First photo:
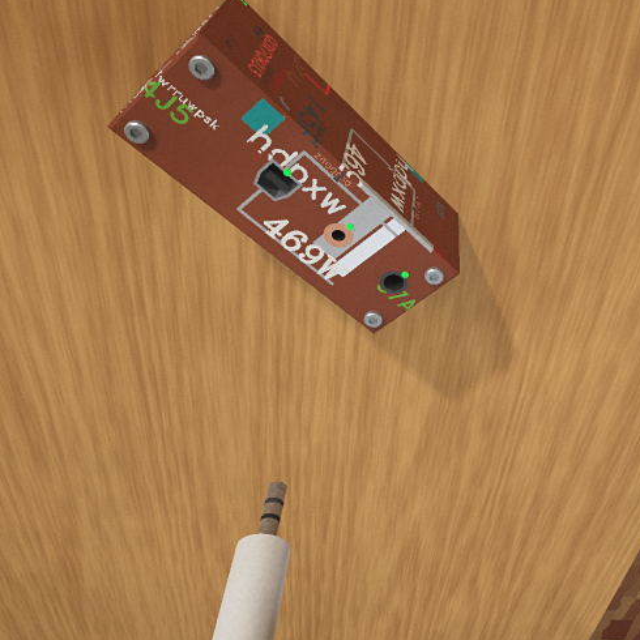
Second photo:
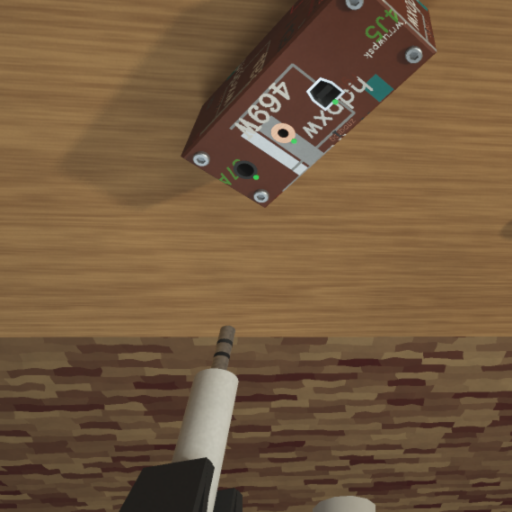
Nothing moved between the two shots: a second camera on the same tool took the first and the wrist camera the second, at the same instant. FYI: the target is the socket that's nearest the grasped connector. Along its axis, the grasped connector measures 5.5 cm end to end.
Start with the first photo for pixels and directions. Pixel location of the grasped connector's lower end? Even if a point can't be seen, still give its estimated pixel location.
(278, 484)
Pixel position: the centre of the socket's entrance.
(338, 235)
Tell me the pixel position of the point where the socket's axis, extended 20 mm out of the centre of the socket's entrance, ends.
(329, 276)
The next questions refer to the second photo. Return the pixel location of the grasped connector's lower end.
(228, 328)
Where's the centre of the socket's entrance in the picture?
(283, 133)
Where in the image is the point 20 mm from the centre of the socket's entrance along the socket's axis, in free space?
(276, 167)
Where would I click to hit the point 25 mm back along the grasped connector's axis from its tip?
(205, 428)
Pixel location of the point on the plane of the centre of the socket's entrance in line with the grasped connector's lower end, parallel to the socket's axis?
(274, 129)
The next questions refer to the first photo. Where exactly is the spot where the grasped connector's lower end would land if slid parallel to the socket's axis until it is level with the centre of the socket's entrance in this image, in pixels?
(333, 243)
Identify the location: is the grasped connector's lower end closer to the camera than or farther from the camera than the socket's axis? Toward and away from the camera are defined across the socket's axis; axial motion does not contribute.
Farther
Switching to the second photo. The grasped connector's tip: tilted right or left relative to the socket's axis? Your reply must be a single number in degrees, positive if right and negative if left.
0
